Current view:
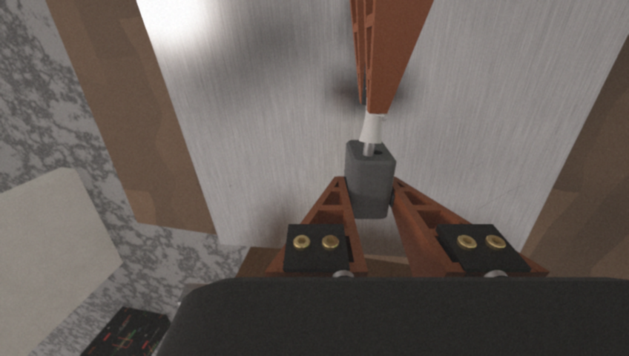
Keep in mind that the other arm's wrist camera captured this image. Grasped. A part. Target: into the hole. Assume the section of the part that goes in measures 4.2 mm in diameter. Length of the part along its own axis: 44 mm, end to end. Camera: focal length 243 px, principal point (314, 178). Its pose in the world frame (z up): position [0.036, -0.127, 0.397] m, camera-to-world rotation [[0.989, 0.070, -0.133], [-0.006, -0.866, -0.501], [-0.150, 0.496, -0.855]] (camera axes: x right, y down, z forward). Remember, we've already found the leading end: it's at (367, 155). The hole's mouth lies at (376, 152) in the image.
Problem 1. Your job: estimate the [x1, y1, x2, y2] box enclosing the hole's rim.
[370, 150, 382, 154]
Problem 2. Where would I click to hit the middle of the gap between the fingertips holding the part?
(372, 107)
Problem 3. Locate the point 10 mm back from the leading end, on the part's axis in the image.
(371, 129)
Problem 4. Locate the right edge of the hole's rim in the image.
(382, 152)
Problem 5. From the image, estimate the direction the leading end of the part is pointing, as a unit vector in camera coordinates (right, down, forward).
[-0.09, 0.95, 0.30]
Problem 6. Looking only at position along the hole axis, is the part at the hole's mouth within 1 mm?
yes
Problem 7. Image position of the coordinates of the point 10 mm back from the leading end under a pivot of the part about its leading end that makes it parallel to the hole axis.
(370, 130)
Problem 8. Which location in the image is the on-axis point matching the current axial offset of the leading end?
(376, 151)
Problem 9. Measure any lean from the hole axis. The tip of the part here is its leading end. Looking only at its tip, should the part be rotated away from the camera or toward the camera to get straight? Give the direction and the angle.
Away from the camera, 11.7°
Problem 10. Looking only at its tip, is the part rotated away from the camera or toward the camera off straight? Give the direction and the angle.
Toward the camera, 11.7°
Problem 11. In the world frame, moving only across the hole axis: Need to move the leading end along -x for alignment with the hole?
no
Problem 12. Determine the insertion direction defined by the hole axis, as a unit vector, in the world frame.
[0.00, -1.00, 0.03]
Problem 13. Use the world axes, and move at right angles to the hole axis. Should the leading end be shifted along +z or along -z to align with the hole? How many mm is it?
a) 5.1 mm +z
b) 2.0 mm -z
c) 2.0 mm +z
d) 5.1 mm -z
d
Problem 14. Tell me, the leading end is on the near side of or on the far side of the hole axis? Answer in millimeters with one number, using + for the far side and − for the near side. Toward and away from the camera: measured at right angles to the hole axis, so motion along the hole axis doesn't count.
-5.5
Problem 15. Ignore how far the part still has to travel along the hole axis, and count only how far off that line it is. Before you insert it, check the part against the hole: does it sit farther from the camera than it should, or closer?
Closer
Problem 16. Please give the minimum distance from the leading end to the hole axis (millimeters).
6.4 mm
